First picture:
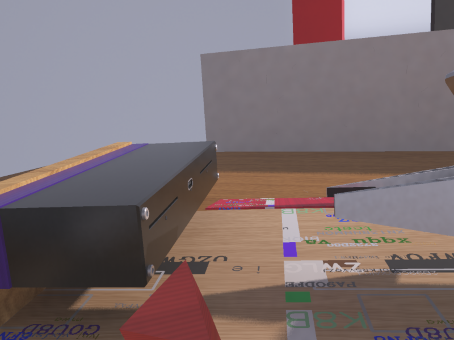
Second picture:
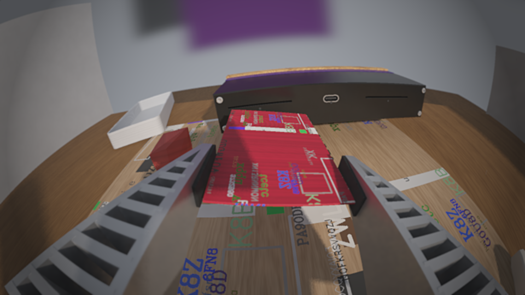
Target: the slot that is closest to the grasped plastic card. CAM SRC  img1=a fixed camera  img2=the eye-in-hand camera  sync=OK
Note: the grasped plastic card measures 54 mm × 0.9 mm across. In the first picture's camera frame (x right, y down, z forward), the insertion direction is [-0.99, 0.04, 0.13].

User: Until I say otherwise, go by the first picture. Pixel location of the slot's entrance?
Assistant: (165, 210)
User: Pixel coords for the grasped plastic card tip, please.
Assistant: (213, 203)
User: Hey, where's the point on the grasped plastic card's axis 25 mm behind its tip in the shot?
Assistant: (261, 203)
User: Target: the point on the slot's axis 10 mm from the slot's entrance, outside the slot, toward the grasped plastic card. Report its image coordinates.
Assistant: (184, 210)
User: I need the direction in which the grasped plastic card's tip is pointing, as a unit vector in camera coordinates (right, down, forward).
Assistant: [-0.99, 0.03, 0.11]
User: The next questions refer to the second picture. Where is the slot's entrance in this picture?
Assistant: (259, 104)
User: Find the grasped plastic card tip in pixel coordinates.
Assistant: (269, 112)
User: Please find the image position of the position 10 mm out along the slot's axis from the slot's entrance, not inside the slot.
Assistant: (259, 108)
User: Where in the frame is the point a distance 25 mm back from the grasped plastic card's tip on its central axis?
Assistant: (271, 126)
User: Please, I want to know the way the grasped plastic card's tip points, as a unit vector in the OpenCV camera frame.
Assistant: [-0.03, -0.52, 0.85]
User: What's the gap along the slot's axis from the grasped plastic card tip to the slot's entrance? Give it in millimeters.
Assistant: 24.3 mm
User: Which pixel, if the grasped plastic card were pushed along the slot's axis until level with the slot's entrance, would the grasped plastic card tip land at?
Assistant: (268, 102)
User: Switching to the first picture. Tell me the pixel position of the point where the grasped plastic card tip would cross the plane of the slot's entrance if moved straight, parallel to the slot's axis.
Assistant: (168, 205)
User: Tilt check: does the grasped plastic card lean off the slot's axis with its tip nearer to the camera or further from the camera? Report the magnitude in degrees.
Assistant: 1 degree nearer
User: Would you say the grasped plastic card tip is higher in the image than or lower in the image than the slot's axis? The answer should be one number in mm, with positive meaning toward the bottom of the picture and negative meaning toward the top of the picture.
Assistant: -3.0
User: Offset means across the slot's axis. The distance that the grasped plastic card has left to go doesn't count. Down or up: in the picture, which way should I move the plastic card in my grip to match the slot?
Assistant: down
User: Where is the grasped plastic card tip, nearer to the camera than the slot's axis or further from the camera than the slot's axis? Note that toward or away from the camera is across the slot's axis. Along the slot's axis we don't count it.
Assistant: further
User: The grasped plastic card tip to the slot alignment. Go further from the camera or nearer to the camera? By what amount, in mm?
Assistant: 6.9 mm nearer
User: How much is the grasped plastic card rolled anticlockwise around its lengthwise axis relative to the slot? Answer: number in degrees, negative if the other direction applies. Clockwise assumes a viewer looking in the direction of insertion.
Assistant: -11
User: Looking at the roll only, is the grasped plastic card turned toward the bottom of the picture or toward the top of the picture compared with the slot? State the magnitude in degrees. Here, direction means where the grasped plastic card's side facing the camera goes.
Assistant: 11 degrees up
